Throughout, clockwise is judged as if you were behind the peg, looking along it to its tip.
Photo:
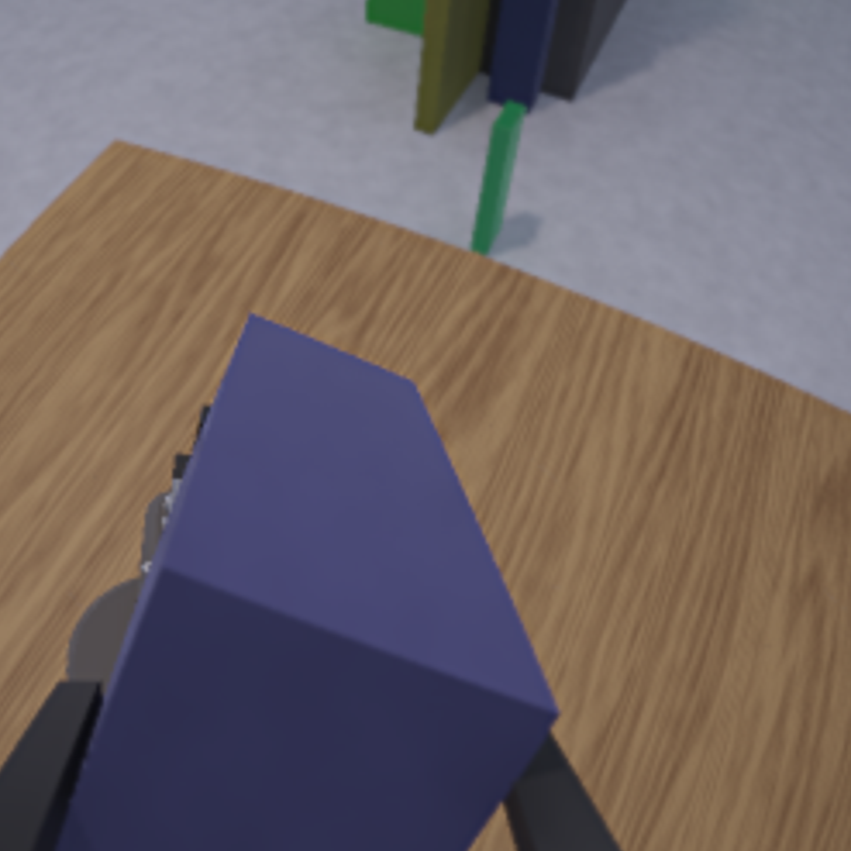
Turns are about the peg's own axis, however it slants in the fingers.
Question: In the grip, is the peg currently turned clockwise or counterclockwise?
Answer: Clockwise
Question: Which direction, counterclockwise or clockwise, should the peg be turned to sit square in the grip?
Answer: Counterclockwise
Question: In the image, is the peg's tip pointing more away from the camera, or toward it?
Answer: Away
